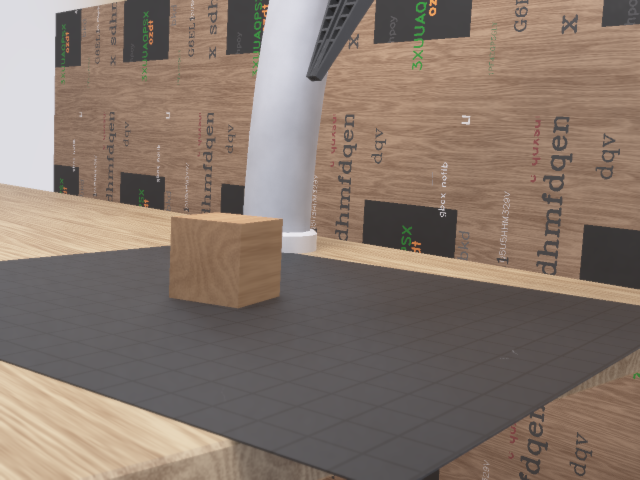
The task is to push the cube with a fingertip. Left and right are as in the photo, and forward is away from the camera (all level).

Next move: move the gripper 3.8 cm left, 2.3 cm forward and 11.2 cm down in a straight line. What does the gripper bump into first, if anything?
The cube
